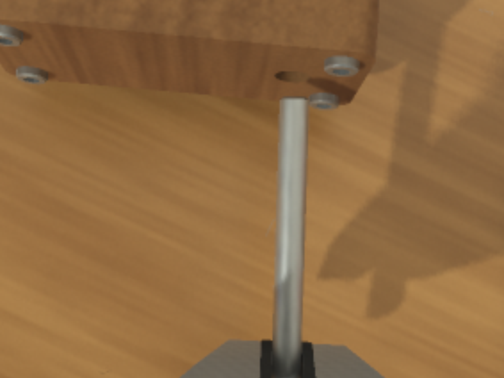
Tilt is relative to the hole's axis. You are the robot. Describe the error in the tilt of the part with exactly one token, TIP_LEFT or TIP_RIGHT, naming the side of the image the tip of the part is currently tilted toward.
TIP_LEFT
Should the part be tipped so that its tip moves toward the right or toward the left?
Its tip should move toward the right.
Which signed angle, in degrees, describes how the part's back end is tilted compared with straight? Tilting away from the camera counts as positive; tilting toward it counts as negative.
+9°
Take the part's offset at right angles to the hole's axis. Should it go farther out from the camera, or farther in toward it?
Farther out from the camera, 3.2 mm.
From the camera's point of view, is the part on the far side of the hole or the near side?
The near side
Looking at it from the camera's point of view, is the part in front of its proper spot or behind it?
front
